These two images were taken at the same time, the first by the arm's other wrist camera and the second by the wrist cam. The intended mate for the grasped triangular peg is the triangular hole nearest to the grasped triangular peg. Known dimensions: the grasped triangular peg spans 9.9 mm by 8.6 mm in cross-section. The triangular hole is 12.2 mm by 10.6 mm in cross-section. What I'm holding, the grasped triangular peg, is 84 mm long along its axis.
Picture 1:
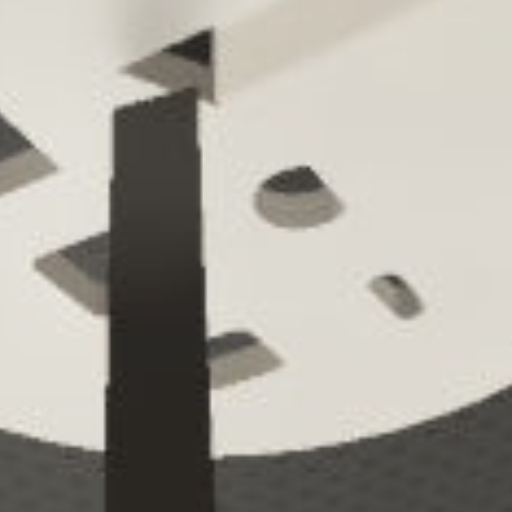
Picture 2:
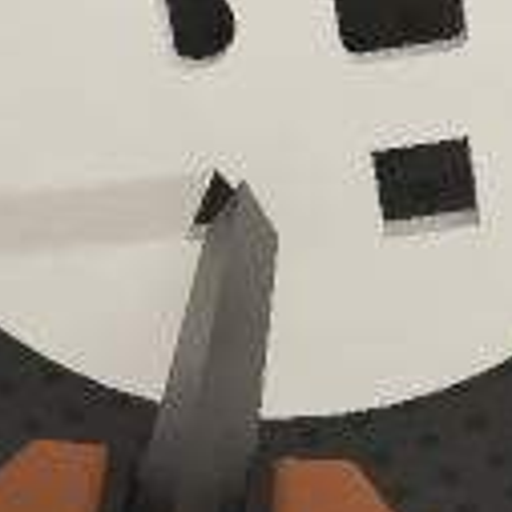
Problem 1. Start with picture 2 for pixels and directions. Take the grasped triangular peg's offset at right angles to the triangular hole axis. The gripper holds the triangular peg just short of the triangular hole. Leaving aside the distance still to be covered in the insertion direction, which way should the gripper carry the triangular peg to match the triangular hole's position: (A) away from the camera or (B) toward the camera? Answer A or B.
A

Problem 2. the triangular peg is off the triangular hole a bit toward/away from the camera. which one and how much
toward, 2.5 mm

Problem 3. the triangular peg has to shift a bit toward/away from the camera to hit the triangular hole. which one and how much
away, 2.5 mm

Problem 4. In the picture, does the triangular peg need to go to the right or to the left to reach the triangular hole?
It needs to go to the left.

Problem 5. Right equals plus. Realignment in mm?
-2.4 mm

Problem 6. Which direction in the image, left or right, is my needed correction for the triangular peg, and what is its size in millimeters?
Left, 2.4 mm

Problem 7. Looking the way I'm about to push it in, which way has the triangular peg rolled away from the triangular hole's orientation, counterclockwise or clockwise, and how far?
Clockwise, 10°.

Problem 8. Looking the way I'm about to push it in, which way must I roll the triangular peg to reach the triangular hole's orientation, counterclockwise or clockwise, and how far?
Counterclockwise, 10°.
